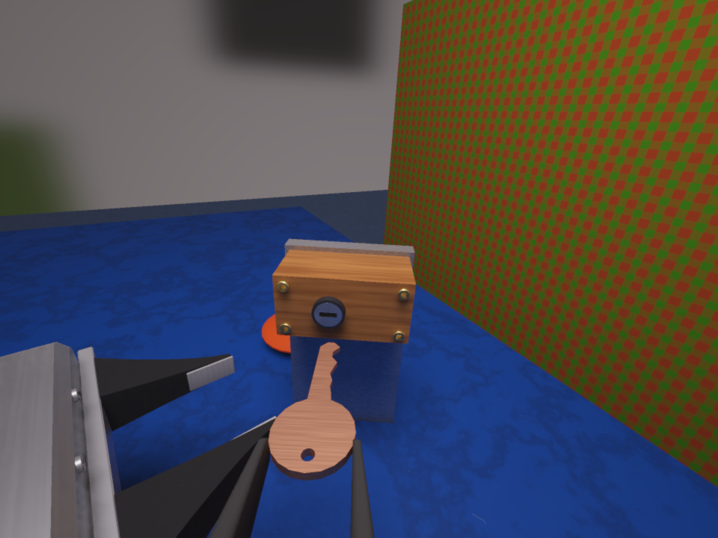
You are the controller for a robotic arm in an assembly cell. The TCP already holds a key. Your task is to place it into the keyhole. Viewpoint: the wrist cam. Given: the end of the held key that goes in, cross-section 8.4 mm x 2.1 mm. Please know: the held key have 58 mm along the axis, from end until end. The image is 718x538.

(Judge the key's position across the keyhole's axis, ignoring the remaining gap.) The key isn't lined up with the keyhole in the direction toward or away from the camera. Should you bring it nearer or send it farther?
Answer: Farther
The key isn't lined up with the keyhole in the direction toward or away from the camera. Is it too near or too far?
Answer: Too near
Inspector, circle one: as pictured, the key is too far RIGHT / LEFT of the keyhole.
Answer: Right
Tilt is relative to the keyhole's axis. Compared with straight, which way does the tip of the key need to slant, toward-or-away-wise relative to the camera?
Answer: Toward the camera
